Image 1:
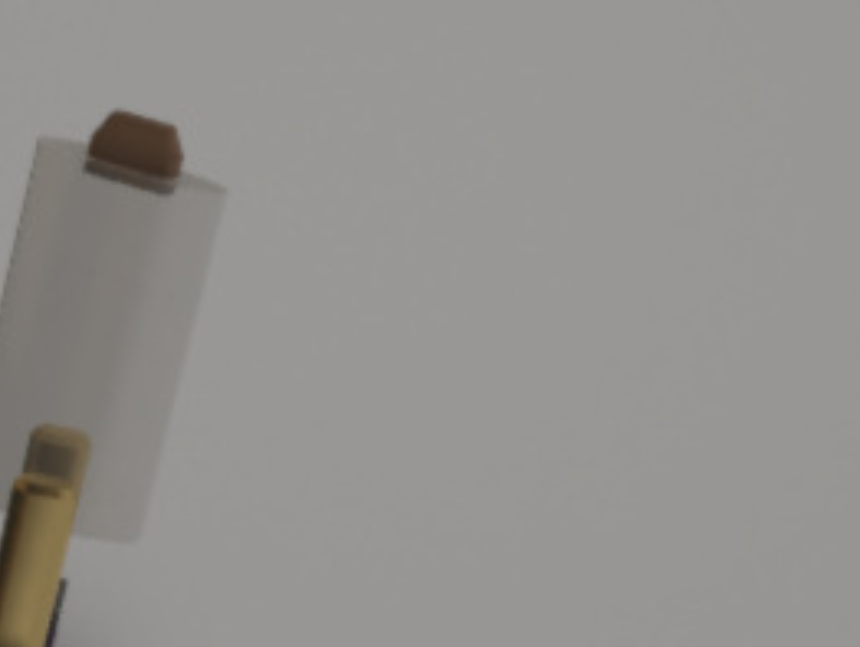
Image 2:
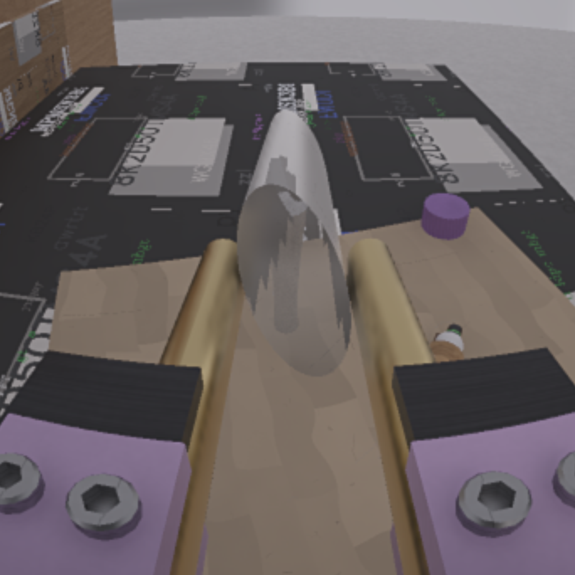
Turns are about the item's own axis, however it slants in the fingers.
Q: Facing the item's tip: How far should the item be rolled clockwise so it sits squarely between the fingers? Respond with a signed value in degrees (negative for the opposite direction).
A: -14
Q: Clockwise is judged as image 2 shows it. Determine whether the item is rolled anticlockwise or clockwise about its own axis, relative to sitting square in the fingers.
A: anticlockwise
